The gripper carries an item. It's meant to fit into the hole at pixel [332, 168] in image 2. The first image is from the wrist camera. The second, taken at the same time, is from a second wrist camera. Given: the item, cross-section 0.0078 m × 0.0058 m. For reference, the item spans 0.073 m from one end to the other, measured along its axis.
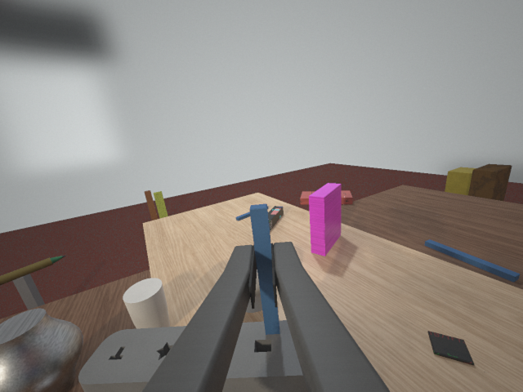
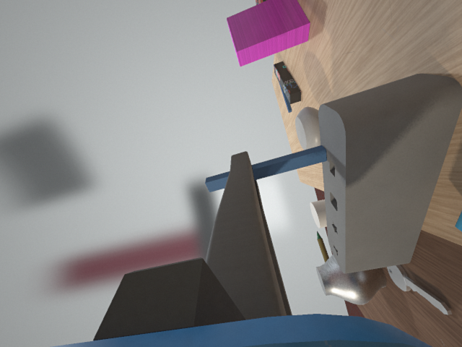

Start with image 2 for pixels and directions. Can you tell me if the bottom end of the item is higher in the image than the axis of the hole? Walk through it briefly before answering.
Tip at (324, 152), hole at (332, 168)
Gap along the axis ≈ 0.1 mm
Pushed straight in, it lands at (325, 152)
Its miss has a component of 16.5 px up in the image
Scale that way ≈ 1.77 px/mm
Offset = 16.5 / 1.77 = 9.3 mm
Final answer: yes

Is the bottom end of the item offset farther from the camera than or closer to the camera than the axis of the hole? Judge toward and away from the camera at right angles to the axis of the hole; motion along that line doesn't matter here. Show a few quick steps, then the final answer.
Image 2: tip at (324, 152), hole at (332, 168)
Image 1: tip at (272, 330), hole at (262, 345)
Let g be the gap along the axis, d the offset away from image 2's camera, and s the offset downward in image 2
s ≈ -9.3 mm
In image 2 it looks 1.2 mm out along the axis: 0.95 g + 0.31 d + 0.01 s = 1.2
In image 1 it looks 6.1 mm out along the axis: 0.62 g + 0.7 d - 0.36 s = 6.1
Solving: g = 0.1 mm, d = 3.8 mm
Final answer: farther
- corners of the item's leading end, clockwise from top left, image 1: (265, 325), (279, 325), (280, 334), (265, 335)
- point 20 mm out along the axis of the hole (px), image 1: (258, 315)
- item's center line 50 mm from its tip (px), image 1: (263, 250)
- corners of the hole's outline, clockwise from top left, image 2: (329, 158), (334, 164), (335, 177), (329, 171)
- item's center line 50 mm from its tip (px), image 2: (241, 175)
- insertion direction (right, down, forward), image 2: [0.95, -0.27, -0.17]
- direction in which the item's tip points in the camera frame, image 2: [0.95, -0.27, -0.17]
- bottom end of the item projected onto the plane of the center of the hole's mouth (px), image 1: (272, 330)

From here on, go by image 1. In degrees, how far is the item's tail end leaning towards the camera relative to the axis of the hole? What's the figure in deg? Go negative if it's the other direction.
0

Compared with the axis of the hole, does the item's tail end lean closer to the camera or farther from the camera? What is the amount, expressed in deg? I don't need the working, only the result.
0°
